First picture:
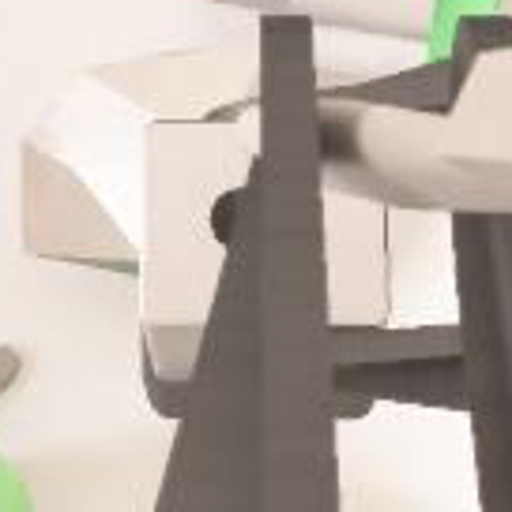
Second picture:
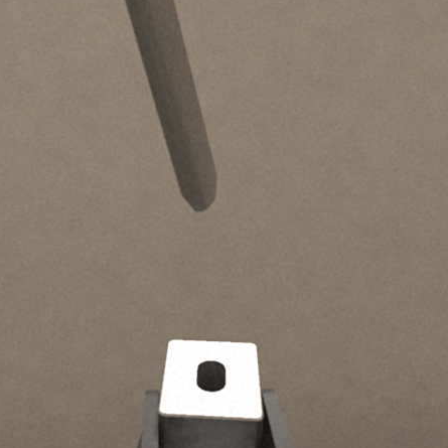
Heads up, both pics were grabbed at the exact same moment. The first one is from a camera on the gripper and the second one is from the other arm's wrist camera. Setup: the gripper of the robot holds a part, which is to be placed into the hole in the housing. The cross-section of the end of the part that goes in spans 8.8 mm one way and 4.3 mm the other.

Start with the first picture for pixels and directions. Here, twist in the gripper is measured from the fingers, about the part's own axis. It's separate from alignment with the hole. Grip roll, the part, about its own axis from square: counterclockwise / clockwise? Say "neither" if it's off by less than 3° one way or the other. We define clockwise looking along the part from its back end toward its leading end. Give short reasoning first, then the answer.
Across its leading end, its midline runs from (273, 158) to (287, 130)
Square in the fingers, that would run from (280, 160) to (280, 128)
So it's rolled about 28° clockwise
So: Clockwise
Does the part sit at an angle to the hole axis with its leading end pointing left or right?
Left
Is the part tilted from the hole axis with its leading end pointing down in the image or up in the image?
Up
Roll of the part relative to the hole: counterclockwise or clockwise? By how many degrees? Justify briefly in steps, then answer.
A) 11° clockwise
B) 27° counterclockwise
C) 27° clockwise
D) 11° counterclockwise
Across its leading end, its midline runs from (273, 158) to (287, 130)
Matched to the hole, that would run from (280, 160) to (280, 128)
So it's rolled about 27° clockwise
So: C
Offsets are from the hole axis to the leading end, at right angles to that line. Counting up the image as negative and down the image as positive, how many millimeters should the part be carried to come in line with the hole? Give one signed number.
-2.1 mm
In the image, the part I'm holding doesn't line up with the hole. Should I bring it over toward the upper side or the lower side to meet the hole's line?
upper
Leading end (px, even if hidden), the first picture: (280, 144)
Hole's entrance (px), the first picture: (263, 219)
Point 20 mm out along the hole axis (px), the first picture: (265, 170)
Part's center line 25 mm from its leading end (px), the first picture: (318, 148)
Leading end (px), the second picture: (204, 204)
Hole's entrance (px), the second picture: (211, 375)
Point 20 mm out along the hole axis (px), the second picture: (214, 291)
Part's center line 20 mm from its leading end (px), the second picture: (174, 91)
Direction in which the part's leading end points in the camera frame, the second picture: [0.27, 0.82, 0.51]
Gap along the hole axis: 38.0 mm
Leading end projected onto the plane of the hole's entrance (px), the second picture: (200, 378)
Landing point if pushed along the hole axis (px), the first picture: (275, 241)
